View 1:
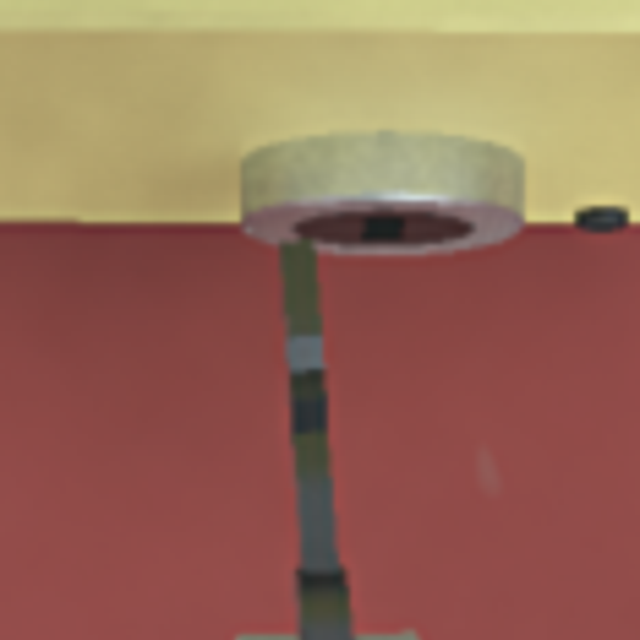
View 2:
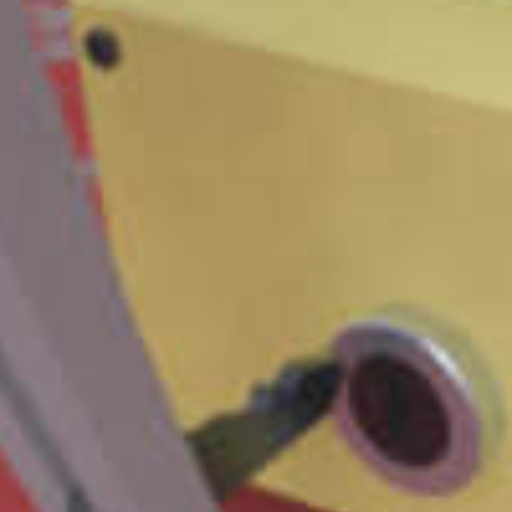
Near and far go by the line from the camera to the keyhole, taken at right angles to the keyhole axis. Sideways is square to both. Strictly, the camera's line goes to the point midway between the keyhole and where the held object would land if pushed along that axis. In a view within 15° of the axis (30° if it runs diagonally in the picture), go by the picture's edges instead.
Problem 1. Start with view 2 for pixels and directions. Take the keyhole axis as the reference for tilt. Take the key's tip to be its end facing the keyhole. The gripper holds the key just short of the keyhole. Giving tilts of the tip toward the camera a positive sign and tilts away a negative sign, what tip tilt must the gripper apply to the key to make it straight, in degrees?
+2.0°
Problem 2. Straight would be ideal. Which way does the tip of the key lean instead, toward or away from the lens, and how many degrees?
Away from the lens, 2.0°
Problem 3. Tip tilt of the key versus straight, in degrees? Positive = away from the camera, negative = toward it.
+2.0°
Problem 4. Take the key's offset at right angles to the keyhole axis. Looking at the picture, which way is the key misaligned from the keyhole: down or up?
Up
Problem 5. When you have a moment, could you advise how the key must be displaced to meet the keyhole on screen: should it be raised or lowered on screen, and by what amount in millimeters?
Lowered, 8.4 mm
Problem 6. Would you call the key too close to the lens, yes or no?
No
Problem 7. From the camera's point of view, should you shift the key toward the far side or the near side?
The near side
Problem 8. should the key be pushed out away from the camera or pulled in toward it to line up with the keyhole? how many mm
pulled in toward the camera, 1.5 mm
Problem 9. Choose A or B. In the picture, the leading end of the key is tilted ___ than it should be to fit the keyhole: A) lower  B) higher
B
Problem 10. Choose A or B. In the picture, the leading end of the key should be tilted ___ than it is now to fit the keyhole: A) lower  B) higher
A
